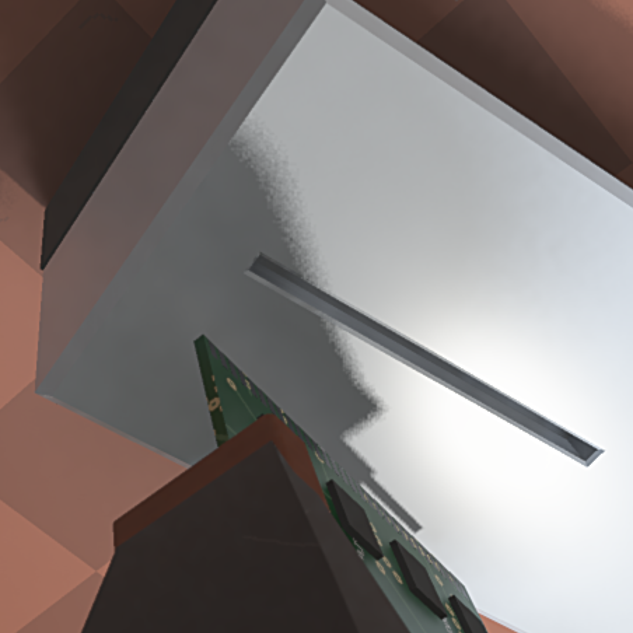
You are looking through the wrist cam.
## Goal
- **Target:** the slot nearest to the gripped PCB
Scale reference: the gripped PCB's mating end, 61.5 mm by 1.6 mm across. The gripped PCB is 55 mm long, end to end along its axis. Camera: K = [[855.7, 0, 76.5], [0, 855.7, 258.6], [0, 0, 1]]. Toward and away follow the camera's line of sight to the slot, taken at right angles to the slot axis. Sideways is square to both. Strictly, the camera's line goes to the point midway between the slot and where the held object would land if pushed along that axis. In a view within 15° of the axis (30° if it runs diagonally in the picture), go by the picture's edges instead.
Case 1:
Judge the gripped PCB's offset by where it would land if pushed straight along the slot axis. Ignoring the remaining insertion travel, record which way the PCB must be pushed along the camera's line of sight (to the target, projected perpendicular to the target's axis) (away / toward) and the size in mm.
Toward, 3.5 mm
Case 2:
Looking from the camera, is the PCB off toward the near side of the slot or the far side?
Far side
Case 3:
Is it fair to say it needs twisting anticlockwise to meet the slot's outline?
Yes
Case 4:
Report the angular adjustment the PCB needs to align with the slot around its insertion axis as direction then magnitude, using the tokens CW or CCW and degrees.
CCW 15
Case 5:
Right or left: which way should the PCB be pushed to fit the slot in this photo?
It should be pushed to the right.
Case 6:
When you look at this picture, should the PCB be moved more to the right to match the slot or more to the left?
right
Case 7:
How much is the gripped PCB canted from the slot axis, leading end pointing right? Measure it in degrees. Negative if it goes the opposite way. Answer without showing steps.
1
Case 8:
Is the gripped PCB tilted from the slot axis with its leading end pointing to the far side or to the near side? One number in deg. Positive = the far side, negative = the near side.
-1
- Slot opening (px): [433, 366]
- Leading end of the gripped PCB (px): [339, 472]
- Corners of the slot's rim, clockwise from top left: [260, 256], [600, 451], [587, 463], [249, 271]
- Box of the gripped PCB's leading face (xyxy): [198, 338, 459, 586]
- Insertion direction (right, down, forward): [0.00, -0.42, 0.91]
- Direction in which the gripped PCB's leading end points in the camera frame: [0.00, -0.45, 0.89]
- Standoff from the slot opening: 7.4 mm
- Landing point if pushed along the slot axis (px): [325, 439]
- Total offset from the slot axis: 18.8 mm
